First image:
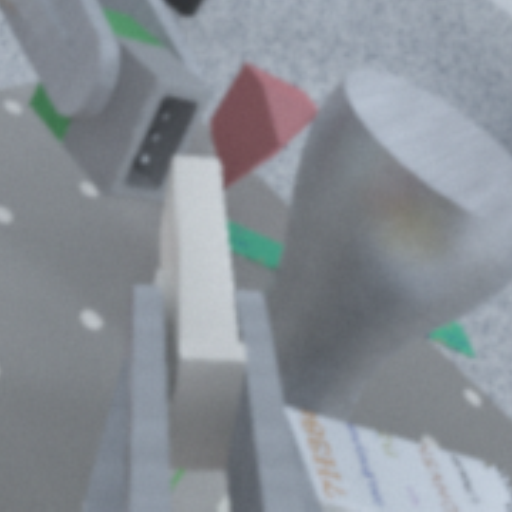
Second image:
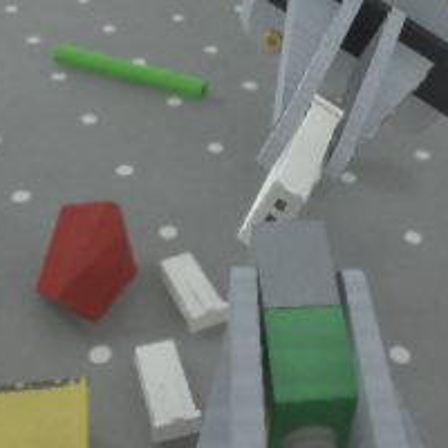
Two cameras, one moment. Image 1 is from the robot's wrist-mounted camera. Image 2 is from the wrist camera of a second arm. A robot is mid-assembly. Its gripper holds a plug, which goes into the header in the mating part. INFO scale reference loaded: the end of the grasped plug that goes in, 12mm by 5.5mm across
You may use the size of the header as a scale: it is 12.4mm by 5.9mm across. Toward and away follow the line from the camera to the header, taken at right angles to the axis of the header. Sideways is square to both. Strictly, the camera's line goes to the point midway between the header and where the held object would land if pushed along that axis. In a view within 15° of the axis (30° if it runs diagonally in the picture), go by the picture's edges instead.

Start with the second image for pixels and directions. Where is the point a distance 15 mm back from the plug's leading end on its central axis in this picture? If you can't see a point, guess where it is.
(293, 170)
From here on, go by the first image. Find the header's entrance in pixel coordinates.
(161, 143)
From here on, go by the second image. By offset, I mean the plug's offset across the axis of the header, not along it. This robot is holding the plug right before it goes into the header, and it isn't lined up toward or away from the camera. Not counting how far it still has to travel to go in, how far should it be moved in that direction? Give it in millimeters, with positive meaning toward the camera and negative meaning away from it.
+2.2 mm
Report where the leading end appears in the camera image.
(270, 220)
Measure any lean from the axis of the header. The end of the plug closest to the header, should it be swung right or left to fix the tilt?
It should be swung right.
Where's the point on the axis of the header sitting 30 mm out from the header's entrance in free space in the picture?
(257, 107)
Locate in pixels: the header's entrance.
(280, 259)
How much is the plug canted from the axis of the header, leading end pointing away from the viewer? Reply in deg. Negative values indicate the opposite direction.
-21
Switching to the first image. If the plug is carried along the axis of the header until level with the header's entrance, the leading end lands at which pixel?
(154, 160)
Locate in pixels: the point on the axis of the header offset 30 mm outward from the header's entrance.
(305, 293)
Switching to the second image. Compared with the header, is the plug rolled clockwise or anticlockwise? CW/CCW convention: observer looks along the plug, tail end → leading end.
Anticlockwise
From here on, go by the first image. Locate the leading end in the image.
(189, 197)
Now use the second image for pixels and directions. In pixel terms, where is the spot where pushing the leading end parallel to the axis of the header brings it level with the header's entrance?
(278, 270)
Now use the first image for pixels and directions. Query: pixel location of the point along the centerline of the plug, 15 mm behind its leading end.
(195, 295)
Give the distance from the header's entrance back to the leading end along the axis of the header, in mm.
8.6 mm
